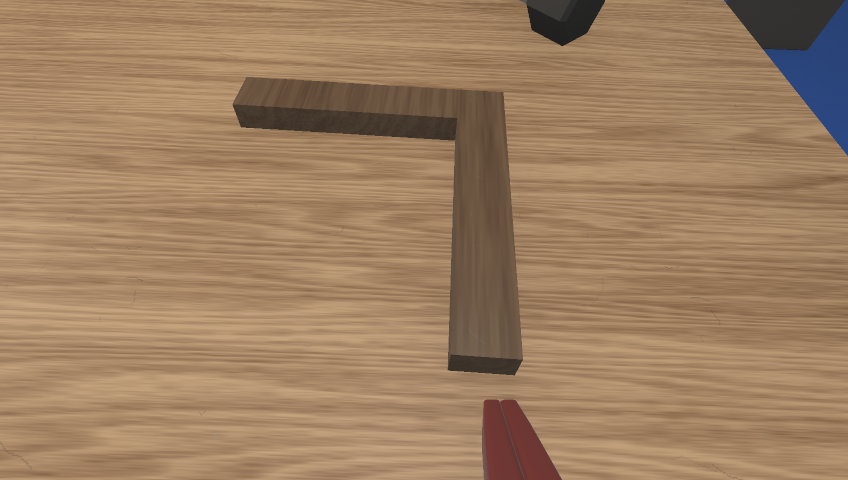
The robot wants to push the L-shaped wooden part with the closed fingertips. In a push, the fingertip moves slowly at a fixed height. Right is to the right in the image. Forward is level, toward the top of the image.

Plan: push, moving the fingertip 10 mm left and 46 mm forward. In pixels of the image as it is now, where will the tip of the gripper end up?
(462, 295)

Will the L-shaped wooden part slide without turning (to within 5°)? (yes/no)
yes
